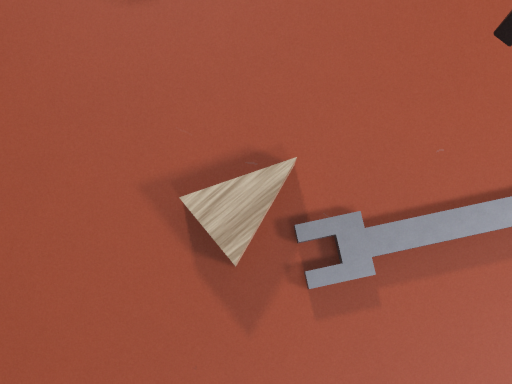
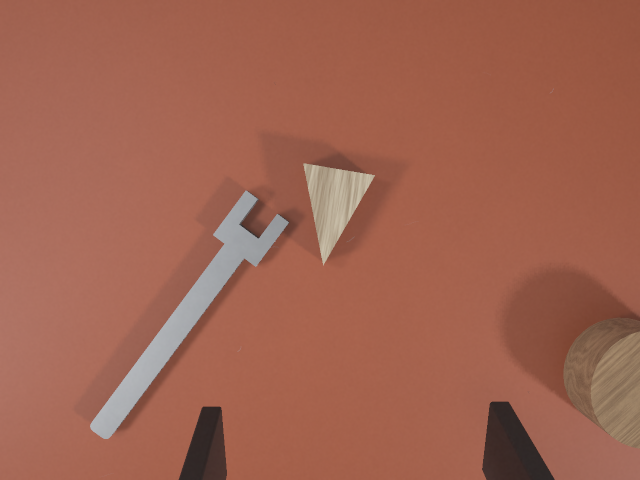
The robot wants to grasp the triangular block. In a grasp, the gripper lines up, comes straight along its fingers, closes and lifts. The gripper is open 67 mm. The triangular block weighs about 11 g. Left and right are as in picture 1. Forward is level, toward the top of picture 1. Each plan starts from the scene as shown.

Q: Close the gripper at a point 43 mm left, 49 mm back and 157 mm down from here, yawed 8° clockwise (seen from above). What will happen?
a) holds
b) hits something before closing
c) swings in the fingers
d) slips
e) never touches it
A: a

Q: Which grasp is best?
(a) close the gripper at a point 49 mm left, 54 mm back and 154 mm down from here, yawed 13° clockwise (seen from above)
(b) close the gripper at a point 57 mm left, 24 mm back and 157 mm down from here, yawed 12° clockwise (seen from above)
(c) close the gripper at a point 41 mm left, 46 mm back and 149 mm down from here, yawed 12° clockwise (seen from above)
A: (a)
